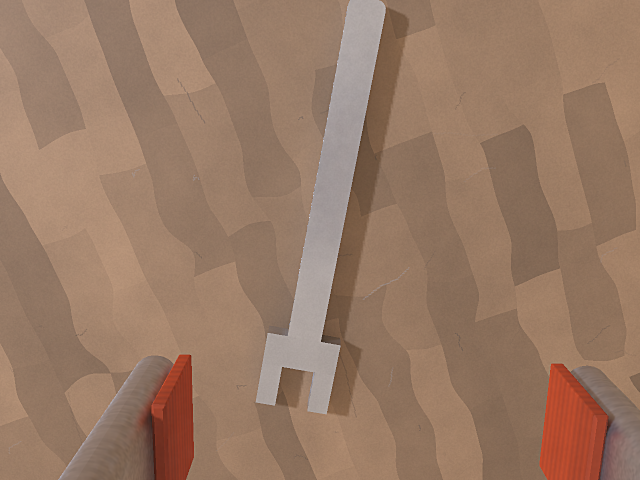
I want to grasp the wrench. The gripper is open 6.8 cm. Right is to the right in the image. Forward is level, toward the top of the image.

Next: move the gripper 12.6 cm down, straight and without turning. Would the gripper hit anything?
No

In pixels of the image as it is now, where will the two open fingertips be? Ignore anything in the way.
(258, 247) and (434, 252)
